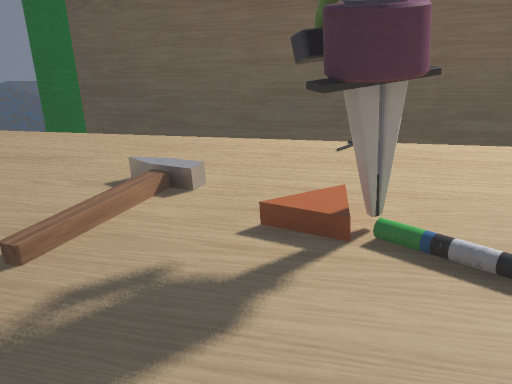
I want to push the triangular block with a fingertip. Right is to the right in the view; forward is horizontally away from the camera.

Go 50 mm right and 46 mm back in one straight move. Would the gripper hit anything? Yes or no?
No
